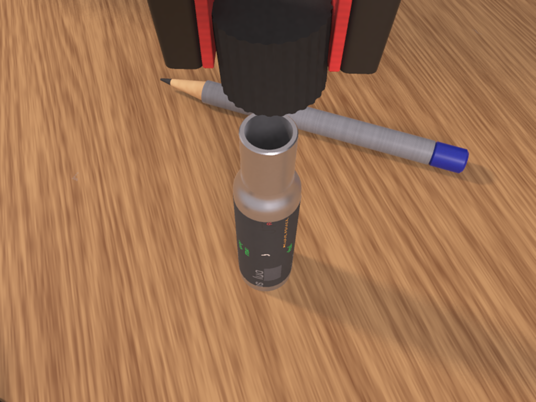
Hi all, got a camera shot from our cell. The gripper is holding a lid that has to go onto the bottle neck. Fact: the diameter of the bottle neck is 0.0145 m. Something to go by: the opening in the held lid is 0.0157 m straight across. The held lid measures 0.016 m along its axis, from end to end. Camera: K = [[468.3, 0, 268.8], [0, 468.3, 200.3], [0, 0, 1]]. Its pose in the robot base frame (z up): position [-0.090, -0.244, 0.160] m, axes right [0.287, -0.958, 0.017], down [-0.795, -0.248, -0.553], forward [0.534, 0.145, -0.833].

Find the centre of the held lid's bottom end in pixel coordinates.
[273, 78]
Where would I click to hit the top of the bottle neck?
[268, 130]
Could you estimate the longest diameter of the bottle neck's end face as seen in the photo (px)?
60 px
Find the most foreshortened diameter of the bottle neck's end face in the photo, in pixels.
45 px
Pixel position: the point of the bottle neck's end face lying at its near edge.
[267, 154]
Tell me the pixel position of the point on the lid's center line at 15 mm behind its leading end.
[271, 11]
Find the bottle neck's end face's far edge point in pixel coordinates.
[269, 109]
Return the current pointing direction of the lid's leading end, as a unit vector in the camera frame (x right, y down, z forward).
[0.03, 0.56, 0.83]
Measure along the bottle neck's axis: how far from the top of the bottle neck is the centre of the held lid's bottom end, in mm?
21 mm
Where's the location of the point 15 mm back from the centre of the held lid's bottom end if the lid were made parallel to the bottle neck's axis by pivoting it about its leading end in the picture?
[275, 11]
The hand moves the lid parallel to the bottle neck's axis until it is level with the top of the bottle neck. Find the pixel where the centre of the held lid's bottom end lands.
[271, 146]
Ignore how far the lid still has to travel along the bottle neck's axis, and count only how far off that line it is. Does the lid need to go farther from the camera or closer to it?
Farther from the camera, by 5 mm.
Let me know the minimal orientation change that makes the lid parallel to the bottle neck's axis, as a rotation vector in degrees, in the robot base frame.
[3, 0, 0]
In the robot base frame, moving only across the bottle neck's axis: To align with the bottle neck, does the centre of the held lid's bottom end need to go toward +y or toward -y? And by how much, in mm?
+y, 2 mm
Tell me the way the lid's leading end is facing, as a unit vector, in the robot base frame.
[0.00, -0.05, -1.00]
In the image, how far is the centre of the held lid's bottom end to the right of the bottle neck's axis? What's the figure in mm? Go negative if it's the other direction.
1
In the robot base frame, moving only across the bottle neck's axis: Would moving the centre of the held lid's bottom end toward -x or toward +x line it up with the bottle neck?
+x
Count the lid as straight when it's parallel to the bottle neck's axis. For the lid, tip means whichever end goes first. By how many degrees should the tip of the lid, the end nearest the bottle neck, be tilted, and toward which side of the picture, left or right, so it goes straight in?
3° to the left
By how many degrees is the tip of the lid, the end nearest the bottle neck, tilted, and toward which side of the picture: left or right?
3° to the right
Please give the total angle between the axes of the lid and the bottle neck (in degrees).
3 degrees
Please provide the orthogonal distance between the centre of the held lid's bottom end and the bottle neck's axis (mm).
5 mm
